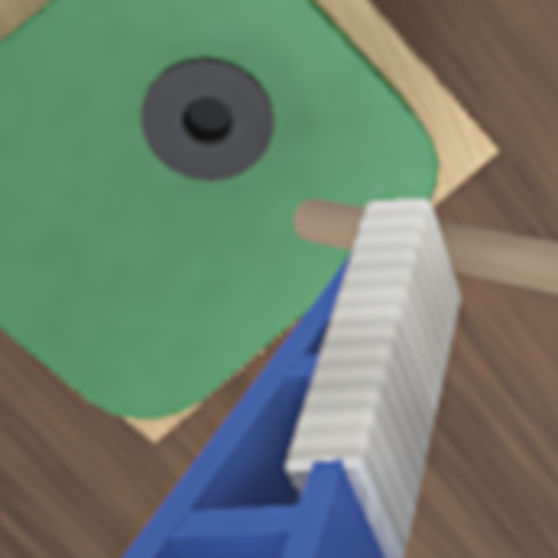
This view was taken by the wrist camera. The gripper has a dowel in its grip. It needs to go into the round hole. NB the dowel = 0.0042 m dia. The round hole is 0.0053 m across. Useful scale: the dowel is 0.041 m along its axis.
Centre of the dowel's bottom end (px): (313, 219)
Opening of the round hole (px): (208, 121)
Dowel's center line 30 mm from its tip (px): (522, 261)
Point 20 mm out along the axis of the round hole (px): (203, 154)
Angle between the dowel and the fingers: 57.6 degrees
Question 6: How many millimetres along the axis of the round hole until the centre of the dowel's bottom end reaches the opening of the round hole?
Hard to tell from nearly end-on: probably 33 to 53 mm. A side view would help.
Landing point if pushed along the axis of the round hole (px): (299, 135)
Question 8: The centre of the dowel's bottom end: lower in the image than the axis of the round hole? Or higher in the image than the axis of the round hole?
Lower
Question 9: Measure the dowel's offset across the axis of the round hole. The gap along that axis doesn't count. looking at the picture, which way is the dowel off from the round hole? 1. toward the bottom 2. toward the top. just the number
1
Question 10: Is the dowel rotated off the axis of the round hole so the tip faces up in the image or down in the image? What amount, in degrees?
Down, 2.3 degrees
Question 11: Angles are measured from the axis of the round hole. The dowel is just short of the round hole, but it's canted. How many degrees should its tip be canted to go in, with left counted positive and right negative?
-32.5°
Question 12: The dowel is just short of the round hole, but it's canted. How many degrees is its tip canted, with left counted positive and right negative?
+32.5°
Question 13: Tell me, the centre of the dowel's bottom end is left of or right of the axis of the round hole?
Right
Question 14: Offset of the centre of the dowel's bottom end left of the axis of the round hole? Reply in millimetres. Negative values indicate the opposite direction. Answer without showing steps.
-10.4
